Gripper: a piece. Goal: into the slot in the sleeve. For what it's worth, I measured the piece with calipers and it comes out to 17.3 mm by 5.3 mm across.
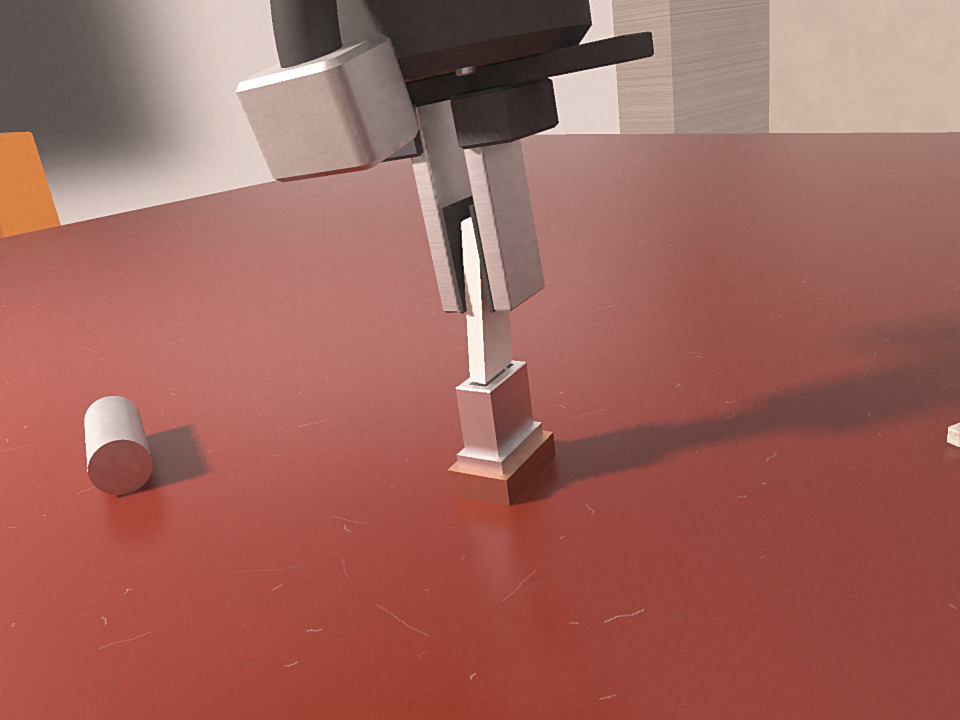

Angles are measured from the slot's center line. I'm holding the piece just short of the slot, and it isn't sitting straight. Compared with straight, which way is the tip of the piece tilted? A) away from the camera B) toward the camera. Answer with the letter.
A
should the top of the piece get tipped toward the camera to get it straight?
no
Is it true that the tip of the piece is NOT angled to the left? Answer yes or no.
no
